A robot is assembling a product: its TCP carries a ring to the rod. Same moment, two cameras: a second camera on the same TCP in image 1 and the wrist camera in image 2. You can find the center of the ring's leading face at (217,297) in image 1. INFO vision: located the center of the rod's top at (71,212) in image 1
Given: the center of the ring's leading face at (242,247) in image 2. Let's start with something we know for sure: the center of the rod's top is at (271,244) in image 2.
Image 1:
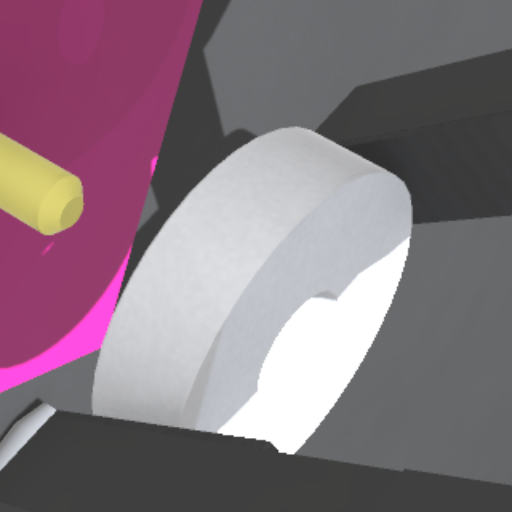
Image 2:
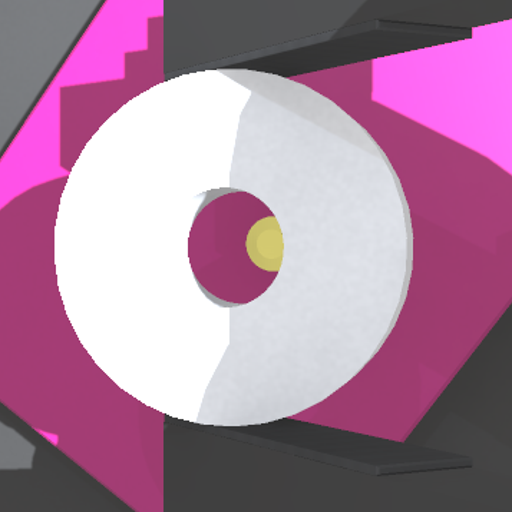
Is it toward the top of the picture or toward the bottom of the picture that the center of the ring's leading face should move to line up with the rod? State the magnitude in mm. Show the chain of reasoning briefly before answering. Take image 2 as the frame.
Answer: Leading end at (242,247), rod at (271,244)
Gap along the axis ≈ 19.0 mm
Pushed straight on, it lands at (271,244)
Its miss has a component of 0.2 px toward the bottom of the picture
Scale that way ≈ 8.05 px/mm
Offset = 0.2 / 8.05 = 0.0 mm
=> 0.0 mm

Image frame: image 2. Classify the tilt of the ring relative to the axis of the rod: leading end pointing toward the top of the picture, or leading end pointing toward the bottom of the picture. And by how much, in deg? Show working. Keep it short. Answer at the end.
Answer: Leading end at (242,247)
10 mm back along its center line: (223,247)
If it were straight, that would be at (223,249)
The difference has a component of 2.1 px toward the top of the picture
At about 9.73 px/mm, that's 2.1 / 9.73 = 0.2 mm
Its back end leans asin(0.2 / 10) = 1° that way, so its leading end points toward the bottom of the picture
=> down, 1°
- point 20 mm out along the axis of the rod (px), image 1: (225,303)
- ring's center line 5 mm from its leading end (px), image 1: (257,323)
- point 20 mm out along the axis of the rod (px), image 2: (239,247)
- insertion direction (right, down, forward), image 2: [0.29, -0.02, 0.96]
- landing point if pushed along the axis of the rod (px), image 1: (71,212)

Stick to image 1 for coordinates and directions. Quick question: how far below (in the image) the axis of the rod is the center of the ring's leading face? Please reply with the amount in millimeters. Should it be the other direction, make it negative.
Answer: -0.1
